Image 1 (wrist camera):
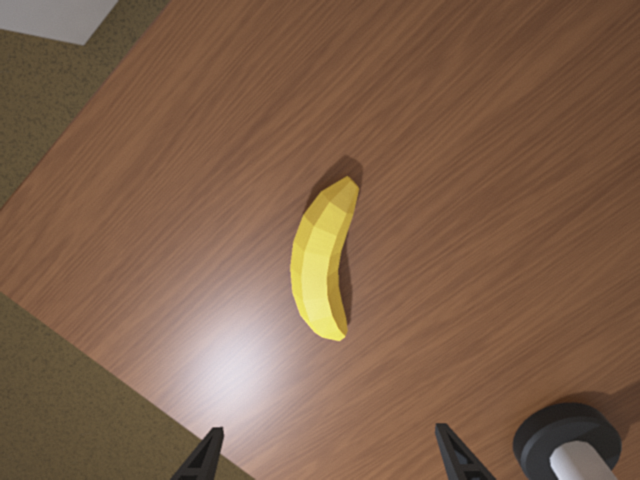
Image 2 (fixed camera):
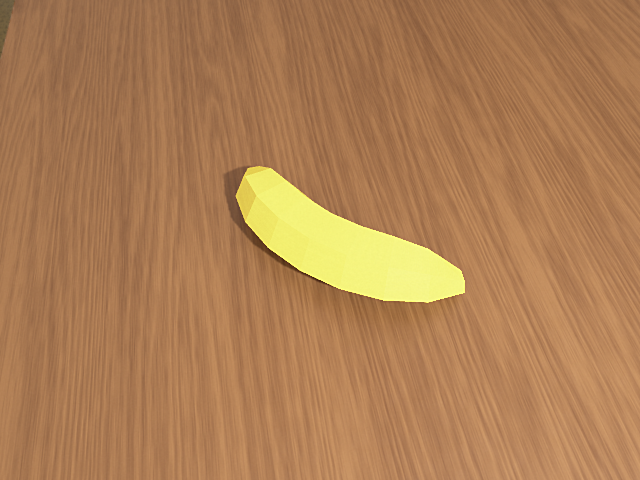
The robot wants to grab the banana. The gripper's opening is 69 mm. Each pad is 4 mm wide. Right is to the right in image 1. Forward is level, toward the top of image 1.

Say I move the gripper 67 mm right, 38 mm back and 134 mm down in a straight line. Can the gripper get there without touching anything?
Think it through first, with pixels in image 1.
Path of the gripper's tip: (329, 429) to (423, 315)
Height above the table: 187 mm to 53 mm
Nothing is in the way.
Answer: Yes.
